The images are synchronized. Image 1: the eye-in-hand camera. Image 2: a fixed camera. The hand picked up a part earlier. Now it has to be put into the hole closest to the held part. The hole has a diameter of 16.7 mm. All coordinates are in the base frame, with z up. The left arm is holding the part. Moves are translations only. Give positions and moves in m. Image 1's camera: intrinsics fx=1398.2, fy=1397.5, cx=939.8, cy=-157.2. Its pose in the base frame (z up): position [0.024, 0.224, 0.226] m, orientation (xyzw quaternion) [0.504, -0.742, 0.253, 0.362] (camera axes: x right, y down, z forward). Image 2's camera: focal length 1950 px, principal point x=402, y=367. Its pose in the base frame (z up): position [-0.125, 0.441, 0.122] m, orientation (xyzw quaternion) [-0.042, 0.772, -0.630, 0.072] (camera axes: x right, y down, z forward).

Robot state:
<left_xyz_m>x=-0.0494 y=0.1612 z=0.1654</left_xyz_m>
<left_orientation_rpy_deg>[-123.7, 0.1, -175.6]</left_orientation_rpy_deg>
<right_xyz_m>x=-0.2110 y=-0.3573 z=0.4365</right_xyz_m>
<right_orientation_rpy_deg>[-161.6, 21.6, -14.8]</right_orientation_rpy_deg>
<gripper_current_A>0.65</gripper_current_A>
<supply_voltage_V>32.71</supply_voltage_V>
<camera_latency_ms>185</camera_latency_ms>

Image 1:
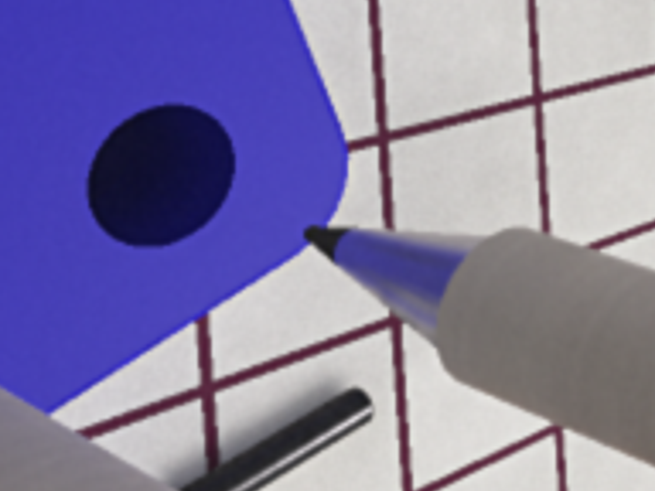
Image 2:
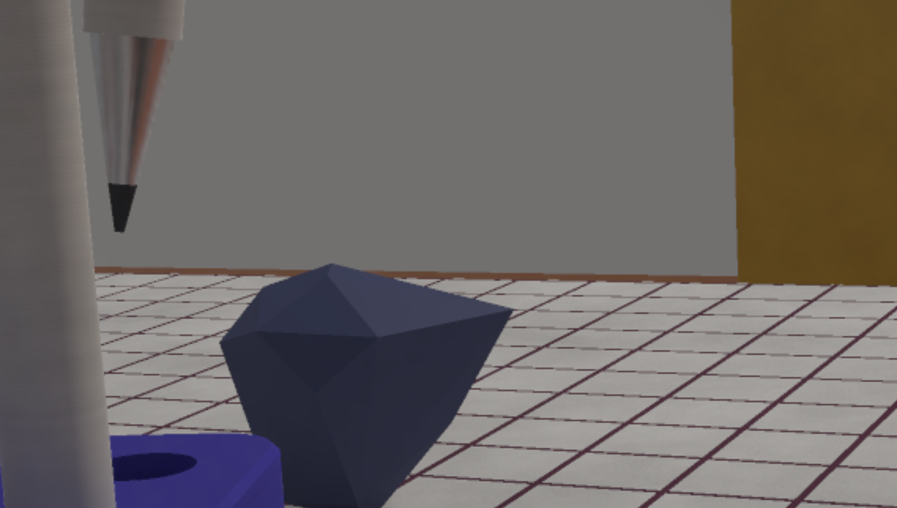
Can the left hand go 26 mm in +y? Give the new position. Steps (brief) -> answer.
Now at x=-0.0494 y=0.1612 z=0.1654
Move by x=0.0000 y=0.0260 z=0.0000
x: -0.0494 + 0.0000 = -0.0494
y: 0.1612 + 0.0260 = 0.1872
z: 0.1654 + 0.0000 = 0.1654
So: x=-0.0494 y=0.1872 z=0.1654
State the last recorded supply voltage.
32.71 V
